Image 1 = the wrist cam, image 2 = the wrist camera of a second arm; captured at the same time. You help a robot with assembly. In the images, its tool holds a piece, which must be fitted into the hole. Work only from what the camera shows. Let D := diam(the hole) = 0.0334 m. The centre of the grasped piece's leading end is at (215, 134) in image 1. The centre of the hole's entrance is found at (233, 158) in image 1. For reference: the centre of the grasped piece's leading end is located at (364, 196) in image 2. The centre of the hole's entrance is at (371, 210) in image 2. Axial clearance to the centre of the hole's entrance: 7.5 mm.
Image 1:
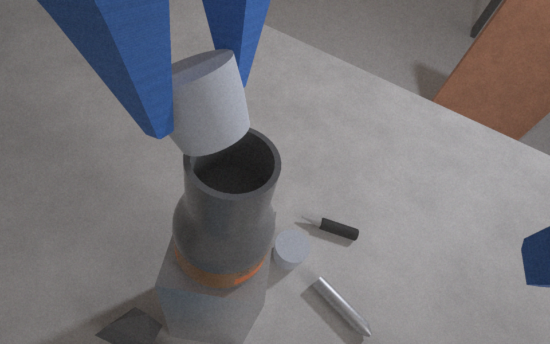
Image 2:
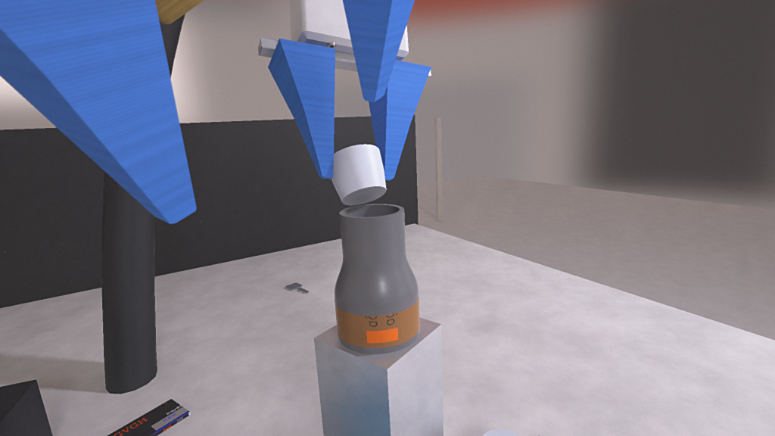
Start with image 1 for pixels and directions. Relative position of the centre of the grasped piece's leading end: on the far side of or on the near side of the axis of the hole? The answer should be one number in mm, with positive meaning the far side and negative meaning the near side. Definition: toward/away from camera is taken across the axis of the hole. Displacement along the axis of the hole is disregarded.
+5

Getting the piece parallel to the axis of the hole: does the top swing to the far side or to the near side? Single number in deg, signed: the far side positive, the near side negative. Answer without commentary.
-18.6

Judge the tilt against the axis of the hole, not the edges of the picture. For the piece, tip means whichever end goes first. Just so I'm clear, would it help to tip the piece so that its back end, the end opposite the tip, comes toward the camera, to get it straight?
Yes

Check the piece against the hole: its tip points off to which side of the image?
Right
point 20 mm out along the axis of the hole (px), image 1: (238, 122)
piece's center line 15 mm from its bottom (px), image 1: (199, 99)
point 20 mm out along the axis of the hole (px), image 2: (369, 177)
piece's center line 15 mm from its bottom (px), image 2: (357, 174)
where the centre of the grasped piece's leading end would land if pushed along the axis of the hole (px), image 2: (365, 208)
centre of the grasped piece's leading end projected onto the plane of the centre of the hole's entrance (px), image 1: (214, 147)

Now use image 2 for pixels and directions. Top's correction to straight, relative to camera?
29.4° toward the camera.

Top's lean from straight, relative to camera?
29.4° away from the camera.

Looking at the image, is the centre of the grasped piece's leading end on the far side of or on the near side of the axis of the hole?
far side

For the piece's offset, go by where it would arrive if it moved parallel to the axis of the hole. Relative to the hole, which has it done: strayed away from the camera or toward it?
away

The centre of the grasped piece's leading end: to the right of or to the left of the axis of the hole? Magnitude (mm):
4 mm left

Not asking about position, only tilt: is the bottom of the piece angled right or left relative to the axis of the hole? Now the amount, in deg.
12.3° right

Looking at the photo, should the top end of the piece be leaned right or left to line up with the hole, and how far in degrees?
Right, 12.3°
